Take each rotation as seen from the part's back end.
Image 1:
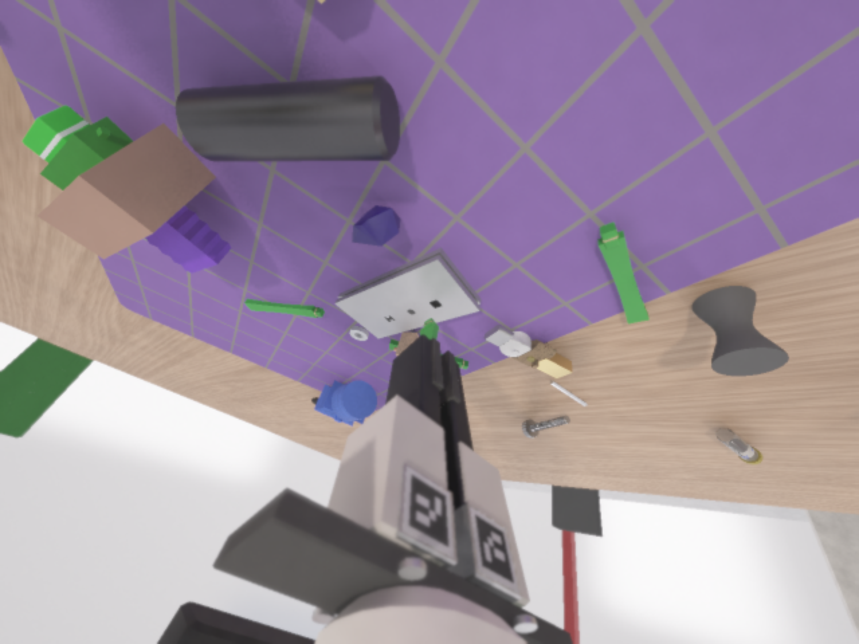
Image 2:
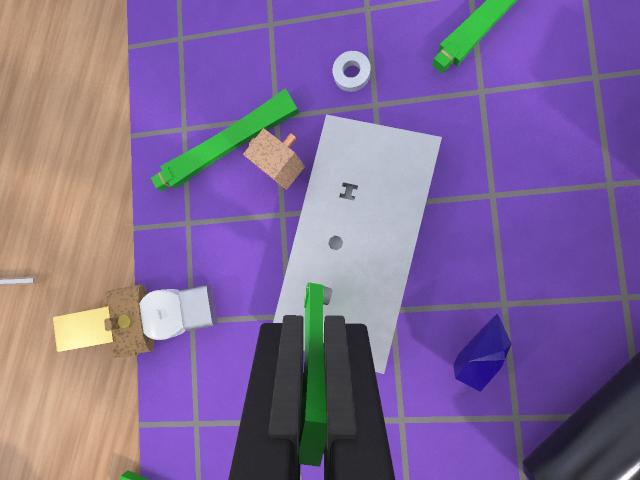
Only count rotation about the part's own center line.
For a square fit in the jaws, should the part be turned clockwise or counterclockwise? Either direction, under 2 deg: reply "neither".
Counterclockwise
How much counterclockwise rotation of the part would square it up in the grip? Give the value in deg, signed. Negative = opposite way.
9.3
